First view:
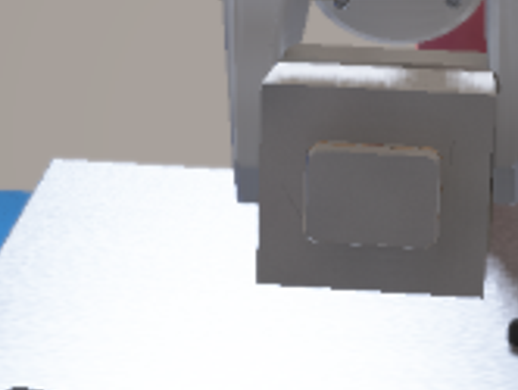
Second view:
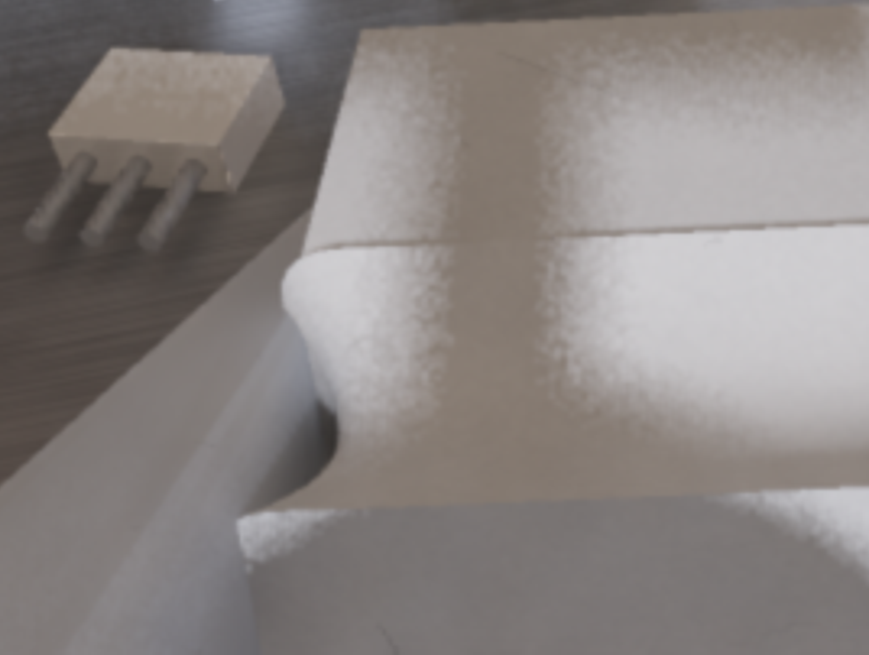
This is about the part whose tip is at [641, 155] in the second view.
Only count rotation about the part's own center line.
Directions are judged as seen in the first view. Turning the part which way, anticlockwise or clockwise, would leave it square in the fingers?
Anticlockwise
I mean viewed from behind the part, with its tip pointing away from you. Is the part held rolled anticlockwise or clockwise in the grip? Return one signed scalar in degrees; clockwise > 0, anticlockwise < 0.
-3
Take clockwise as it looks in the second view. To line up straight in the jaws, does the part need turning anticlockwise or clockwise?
Clockwise
